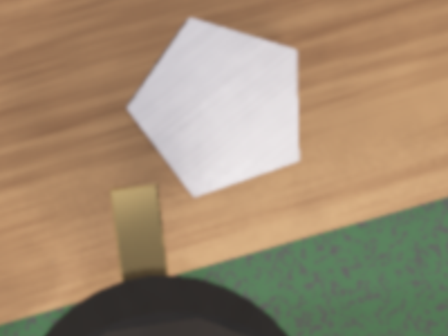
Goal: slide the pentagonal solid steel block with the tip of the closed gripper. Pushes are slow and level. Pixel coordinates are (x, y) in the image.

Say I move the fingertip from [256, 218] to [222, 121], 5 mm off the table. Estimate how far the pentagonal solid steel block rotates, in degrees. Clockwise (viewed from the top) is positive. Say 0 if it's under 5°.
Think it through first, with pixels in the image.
In the image, it goes mostly up.
The center of mass is at [217, 105].
The push's line passes through the center of mass.
Pushing up, through the center of mass, slides it with almost no turn.
Answer: 0
